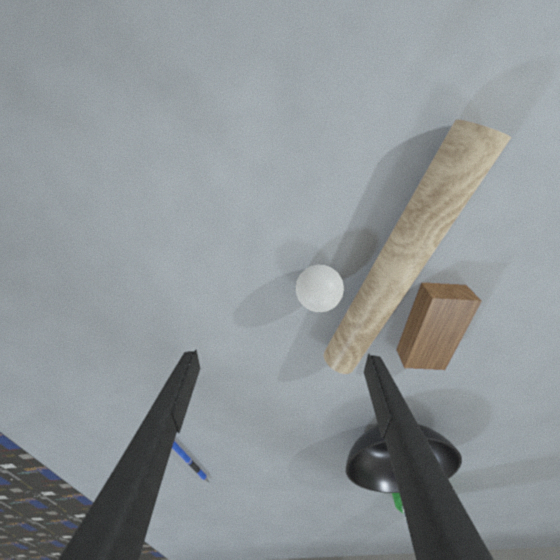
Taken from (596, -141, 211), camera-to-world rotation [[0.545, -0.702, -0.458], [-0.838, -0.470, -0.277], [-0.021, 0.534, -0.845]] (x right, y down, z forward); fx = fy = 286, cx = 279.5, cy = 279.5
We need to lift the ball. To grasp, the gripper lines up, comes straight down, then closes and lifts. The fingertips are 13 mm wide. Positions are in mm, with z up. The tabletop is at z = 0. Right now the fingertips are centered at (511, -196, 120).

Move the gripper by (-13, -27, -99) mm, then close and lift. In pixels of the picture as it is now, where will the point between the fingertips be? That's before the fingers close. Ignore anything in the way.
(303, 287)

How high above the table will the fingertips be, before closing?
21 mm

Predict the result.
It's held firmly, and lifts cleanly.
